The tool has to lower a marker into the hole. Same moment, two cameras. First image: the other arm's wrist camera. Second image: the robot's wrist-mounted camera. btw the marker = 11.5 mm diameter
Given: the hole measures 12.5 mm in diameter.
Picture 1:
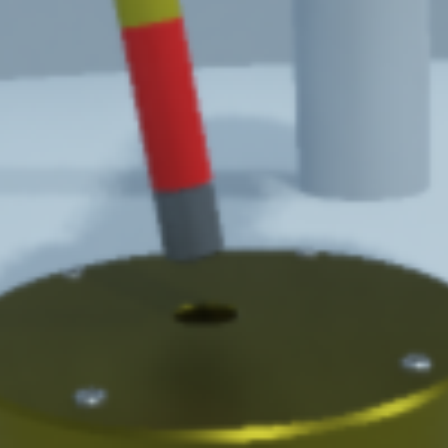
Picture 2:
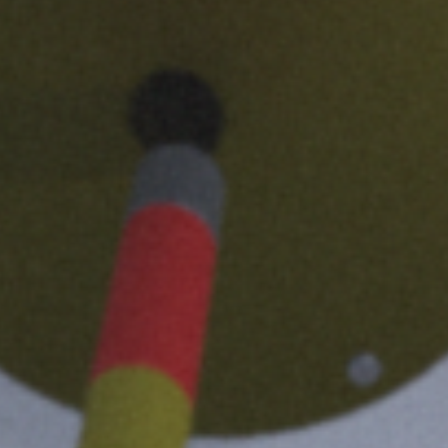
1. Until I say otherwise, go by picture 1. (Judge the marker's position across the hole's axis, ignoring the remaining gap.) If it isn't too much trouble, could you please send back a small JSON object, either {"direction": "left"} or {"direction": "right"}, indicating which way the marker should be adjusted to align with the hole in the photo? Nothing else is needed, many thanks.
{"direction": "right"}

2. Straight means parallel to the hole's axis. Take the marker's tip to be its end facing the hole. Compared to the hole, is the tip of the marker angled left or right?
Right.

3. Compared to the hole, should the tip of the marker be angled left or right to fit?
Left.

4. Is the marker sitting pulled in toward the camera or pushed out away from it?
Pulled in toward the camera, 2.2 mm.

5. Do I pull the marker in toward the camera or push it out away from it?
Push it out away from the camera, 2.2 mm.

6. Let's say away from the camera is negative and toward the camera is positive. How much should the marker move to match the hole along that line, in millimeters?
-2.2 mm
